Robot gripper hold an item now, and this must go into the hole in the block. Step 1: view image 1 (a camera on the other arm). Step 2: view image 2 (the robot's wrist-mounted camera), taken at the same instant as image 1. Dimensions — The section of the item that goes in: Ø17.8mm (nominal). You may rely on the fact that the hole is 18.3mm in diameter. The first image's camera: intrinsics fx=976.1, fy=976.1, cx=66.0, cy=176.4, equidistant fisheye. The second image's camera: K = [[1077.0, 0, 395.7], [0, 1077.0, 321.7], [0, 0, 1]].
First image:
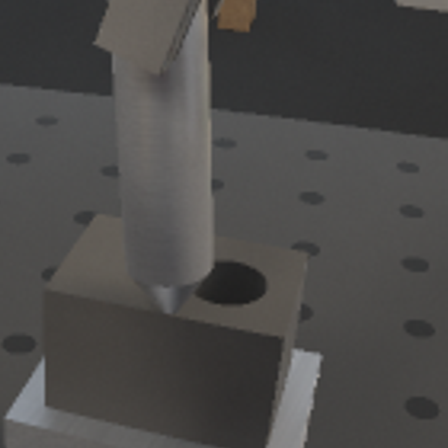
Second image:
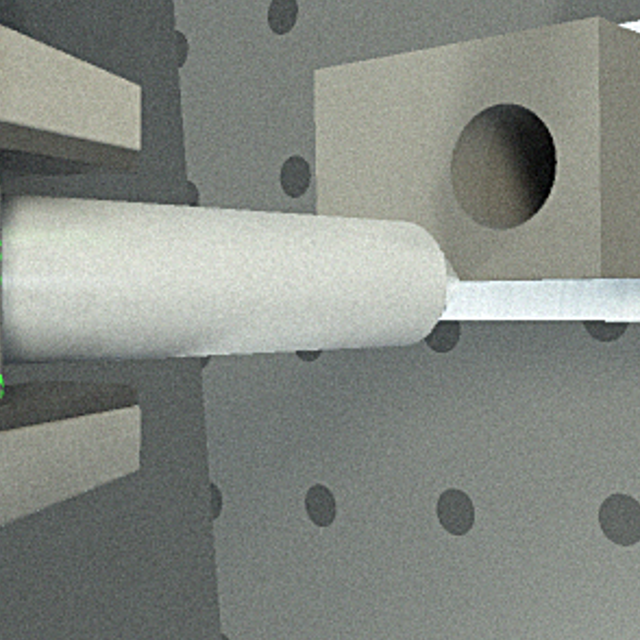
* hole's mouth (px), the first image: [226, 282]
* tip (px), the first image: [170, 309]
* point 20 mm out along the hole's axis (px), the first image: [234, 202]
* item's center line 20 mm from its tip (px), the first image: [167, 223]
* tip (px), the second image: [449, 284]
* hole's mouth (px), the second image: [501, 166]
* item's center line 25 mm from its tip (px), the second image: [326, 282]
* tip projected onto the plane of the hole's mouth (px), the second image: [456, 284]
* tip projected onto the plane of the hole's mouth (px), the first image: [169, 316]

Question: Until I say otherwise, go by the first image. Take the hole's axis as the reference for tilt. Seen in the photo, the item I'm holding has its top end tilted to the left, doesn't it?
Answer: Yes

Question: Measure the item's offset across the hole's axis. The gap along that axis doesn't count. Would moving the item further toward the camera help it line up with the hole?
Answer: No

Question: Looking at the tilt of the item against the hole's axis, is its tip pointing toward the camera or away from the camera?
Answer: toward

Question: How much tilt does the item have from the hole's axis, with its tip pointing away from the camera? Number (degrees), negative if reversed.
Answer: -2

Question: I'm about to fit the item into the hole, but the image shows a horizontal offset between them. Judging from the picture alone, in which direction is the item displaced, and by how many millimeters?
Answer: Left, 11.4 mm.

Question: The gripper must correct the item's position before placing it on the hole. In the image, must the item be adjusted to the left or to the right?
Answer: To the right

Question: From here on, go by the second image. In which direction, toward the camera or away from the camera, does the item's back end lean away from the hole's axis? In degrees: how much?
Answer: 6° away

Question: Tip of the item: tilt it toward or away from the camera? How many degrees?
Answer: Away, 6°
